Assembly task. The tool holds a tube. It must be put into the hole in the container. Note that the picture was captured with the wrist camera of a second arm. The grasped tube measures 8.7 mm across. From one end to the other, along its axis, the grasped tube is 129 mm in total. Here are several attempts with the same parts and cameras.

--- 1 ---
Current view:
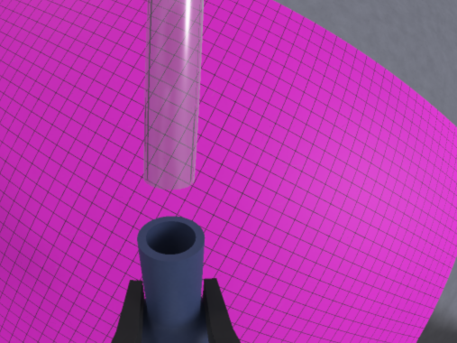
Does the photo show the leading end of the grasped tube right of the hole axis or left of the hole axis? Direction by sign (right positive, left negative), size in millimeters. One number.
0.1
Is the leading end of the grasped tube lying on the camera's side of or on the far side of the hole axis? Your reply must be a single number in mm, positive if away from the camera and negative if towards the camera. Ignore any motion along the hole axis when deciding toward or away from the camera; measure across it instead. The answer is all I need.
-9.9
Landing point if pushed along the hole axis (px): (172, 267)

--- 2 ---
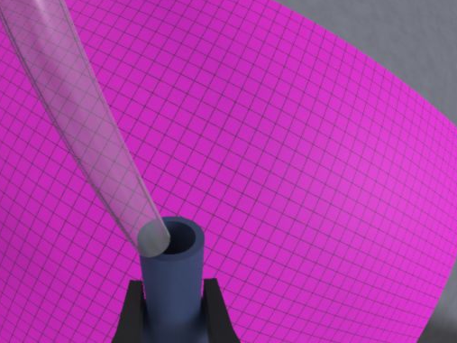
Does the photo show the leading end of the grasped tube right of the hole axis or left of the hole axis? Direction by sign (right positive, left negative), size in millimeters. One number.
-4.6
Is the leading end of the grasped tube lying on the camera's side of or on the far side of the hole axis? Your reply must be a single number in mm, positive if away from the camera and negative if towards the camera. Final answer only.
-3.9
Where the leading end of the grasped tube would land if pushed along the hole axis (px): (152, 249)

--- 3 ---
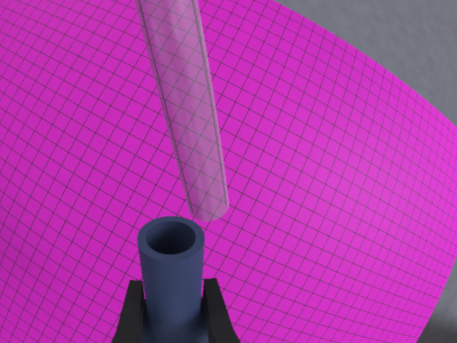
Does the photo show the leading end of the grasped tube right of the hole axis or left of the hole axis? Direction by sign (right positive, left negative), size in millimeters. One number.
8.6
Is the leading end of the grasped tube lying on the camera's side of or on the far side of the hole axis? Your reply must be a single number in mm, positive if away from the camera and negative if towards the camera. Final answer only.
-2.0
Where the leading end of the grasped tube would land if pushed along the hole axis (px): (206, 242)

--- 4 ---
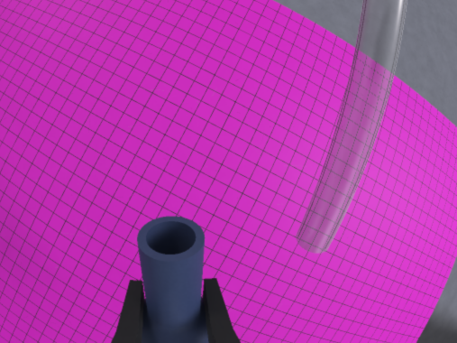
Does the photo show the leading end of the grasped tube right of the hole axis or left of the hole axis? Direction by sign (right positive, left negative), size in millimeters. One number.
34.2
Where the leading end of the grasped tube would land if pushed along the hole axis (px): (310, 246)

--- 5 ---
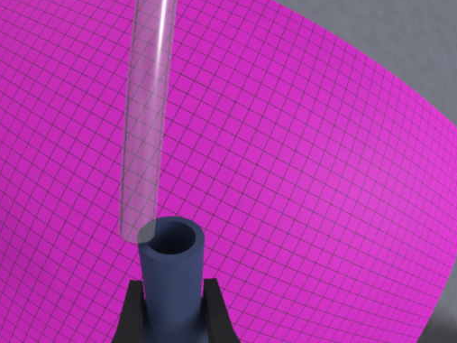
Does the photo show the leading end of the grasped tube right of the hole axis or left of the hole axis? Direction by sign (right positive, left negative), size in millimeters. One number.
-8.3
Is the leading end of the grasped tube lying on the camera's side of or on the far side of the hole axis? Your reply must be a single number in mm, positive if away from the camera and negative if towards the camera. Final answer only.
1.1
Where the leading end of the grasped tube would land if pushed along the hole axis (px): (136, 236)

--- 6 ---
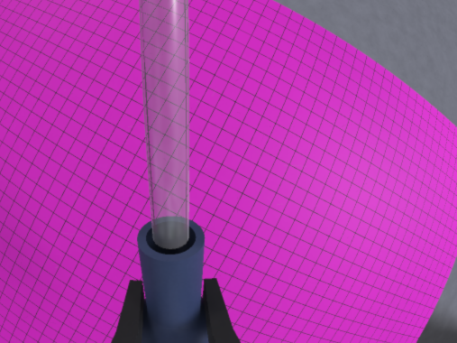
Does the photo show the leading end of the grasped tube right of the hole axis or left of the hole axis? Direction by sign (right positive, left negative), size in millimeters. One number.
0.0
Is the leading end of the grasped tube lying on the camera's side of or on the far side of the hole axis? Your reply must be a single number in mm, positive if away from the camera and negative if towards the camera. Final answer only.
0.0
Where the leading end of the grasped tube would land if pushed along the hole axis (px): (170, 236)

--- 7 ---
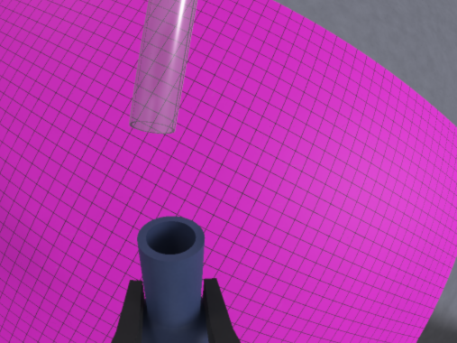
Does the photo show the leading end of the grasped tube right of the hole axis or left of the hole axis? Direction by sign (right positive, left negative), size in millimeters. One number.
-2.9
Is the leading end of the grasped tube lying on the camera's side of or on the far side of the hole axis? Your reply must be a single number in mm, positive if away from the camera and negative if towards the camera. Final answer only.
-2.4
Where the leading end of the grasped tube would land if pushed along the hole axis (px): (159, 244)
